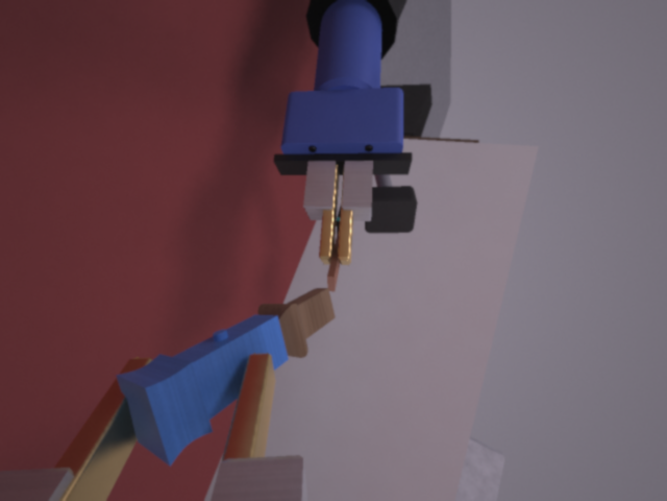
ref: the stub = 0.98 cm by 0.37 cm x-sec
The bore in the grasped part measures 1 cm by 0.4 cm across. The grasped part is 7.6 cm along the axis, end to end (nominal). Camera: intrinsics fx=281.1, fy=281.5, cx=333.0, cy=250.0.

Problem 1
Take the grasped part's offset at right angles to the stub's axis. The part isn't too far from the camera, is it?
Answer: No, it isn't.

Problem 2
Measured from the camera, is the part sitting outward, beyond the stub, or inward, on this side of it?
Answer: Inward

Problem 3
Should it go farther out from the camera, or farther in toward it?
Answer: Farther out from the camera, 3.6 mm.

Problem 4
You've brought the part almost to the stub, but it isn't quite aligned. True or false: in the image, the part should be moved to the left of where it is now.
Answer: False

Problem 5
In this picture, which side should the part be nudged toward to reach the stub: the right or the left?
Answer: It should be nudged toward the right.

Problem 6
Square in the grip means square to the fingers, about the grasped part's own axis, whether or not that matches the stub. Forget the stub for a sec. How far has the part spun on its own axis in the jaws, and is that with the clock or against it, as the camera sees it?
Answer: 15 degrees against the clock

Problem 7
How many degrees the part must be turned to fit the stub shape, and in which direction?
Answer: 19° clockwise

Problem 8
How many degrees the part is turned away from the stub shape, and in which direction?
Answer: 19° counterclockwise

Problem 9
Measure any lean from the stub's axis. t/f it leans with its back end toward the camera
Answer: true

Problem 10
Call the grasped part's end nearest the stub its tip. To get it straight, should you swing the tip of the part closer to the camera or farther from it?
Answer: closer

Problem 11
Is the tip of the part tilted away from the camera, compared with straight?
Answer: Yes

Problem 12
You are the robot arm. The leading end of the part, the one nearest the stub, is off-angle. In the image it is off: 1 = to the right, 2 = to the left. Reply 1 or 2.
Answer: 1

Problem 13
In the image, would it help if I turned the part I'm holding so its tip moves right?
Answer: No
